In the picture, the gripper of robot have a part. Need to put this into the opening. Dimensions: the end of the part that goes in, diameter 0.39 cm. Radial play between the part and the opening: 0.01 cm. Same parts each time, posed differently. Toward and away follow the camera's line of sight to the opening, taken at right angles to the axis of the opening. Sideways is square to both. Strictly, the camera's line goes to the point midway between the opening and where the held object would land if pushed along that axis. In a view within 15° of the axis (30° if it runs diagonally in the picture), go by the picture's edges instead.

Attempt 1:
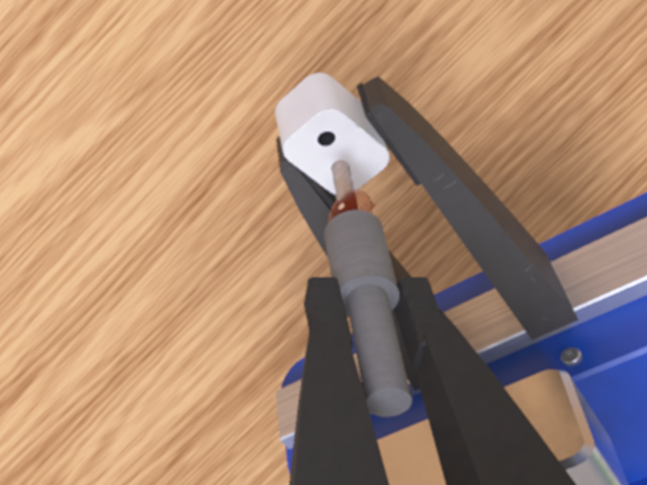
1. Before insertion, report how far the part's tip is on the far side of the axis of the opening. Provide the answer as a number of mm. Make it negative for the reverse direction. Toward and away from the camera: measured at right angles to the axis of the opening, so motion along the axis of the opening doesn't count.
-1
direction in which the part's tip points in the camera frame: [0.05, -0.66, 0.75]

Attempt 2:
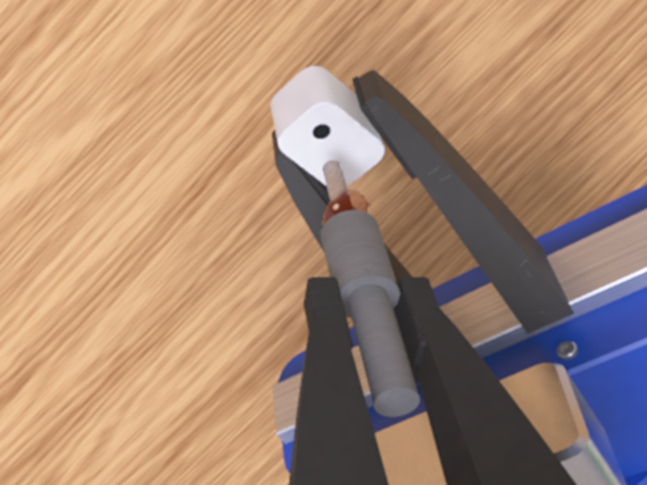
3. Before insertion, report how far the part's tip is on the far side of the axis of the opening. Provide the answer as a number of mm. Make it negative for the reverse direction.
0
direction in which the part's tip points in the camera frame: [0.01, -0.66, 0.75]

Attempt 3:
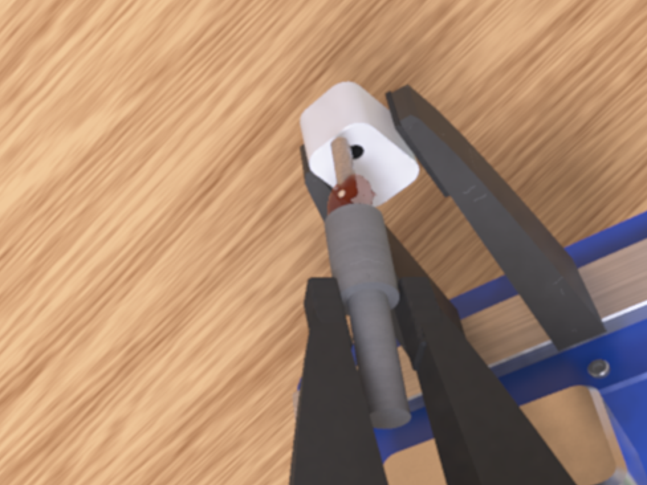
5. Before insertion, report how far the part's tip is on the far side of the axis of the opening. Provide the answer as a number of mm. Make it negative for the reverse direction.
-8
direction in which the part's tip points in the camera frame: [0.02, -0.78, 0.62]

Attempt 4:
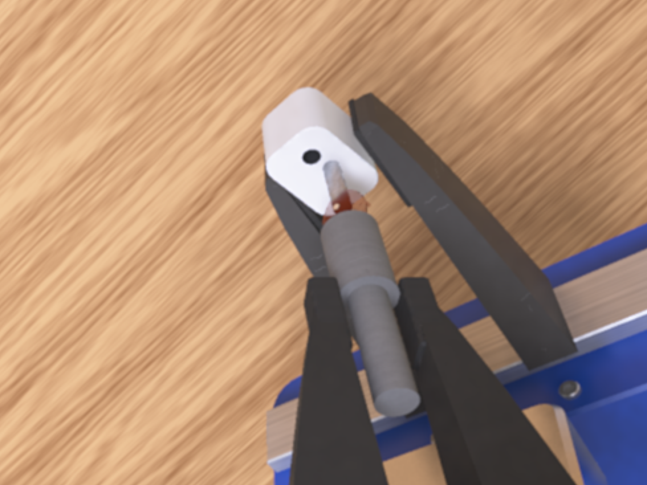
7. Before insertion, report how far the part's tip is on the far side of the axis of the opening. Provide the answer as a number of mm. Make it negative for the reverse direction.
2
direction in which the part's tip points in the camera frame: [0.01, -0.66, 0.75]

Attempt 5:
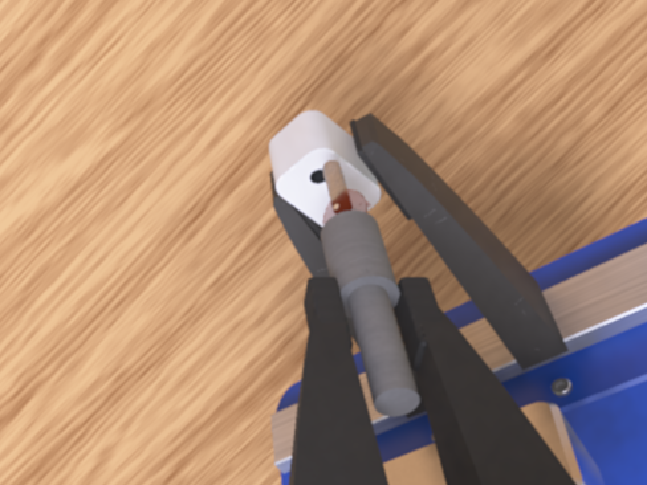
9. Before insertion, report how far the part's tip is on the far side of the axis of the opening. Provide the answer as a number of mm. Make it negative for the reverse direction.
-9
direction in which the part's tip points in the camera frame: [0.01, -0.66, 0.75]

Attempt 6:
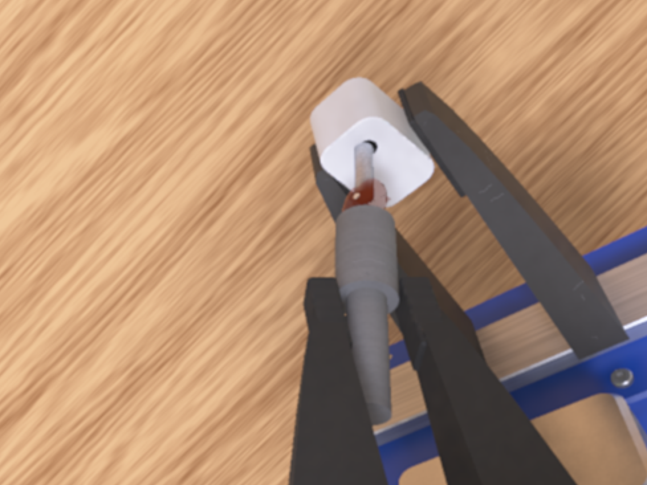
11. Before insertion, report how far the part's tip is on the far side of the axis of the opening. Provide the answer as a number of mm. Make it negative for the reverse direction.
-1
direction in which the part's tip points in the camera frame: [0.15, -0.75, 0.64]
